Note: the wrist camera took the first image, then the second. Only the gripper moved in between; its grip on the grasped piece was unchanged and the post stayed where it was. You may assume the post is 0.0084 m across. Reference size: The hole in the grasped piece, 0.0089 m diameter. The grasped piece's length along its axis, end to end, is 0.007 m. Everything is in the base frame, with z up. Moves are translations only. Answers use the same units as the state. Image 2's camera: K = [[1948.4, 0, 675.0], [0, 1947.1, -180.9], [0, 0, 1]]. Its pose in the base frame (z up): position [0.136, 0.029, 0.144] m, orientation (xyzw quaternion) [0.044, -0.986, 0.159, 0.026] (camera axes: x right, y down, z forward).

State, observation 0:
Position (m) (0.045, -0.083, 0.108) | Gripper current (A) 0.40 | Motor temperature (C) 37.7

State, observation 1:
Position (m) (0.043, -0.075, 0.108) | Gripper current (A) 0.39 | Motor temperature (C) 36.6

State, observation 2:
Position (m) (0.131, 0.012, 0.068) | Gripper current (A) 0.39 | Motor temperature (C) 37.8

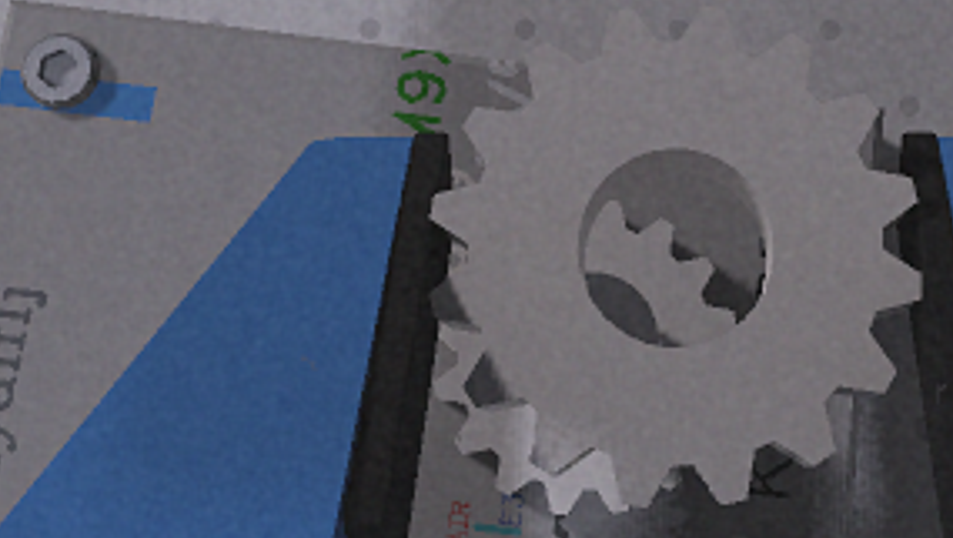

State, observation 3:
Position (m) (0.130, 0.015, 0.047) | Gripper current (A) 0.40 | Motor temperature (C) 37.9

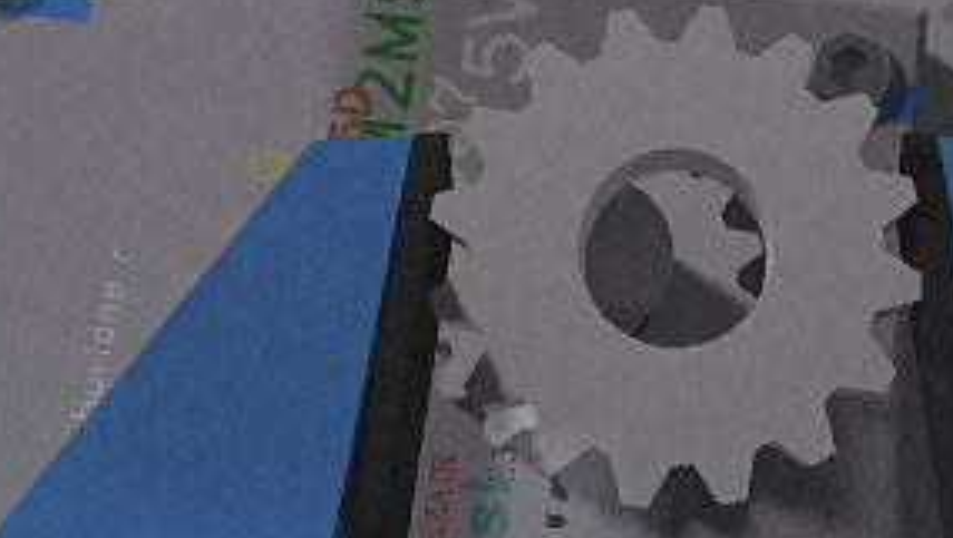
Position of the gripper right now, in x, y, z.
(0.130, 0.015, 0.047)
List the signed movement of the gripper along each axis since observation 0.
(0.085, 0.098, -0.061)
